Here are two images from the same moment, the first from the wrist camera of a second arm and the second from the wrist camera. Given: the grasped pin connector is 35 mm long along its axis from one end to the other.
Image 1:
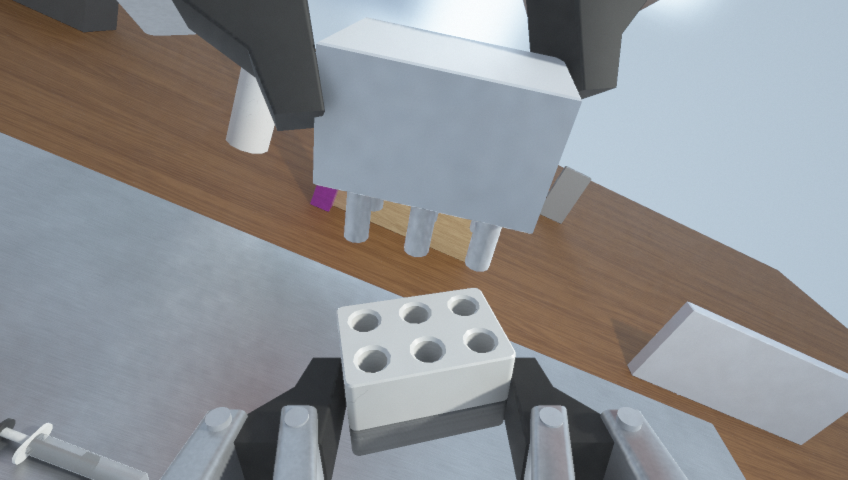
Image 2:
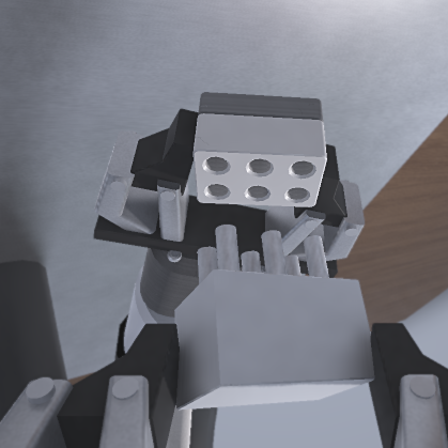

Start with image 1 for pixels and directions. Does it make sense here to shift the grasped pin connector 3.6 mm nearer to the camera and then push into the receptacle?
Not yet. Tilt the grasped pin connector's back end 8° to the left and 3° further from the camera, pivoting on its leading end. Roll it 23° anticlockwise, as seen from its back end. Then make that move, and guide it straight in.

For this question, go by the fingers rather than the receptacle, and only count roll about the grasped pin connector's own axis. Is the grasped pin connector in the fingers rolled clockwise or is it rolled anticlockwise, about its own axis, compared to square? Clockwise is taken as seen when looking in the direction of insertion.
Clockwise

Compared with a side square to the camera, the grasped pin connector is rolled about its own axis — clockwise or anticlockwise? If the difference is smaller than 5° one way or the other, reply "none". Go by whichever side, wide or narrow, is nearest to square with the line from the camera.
none
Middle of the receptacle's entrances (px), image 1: (421, 329)
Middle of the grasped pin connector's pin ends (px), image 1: (421, 232)
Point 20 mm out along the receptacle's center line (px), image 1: (422, 256)
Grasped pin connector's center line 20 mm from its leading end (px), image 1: (439, 141)
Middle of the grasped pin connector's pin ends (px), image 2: (260, 245)
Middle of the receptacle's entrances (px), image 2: (258, 181)
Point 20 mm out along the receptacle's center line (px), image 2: (257, 240)
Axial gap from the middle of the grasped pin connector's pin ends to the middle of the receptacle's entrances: 23.4 mm
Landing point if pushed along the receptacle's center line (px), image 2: (261, 173)
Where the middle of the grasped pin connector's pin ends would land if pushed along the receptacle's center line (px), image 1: (419, 318)

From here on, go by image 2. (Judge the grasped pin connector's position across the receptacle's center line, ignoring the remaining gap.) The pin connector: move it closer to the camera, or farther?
Farther

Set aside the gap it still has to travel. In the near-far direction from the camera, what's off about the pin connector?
It's too near the camera.
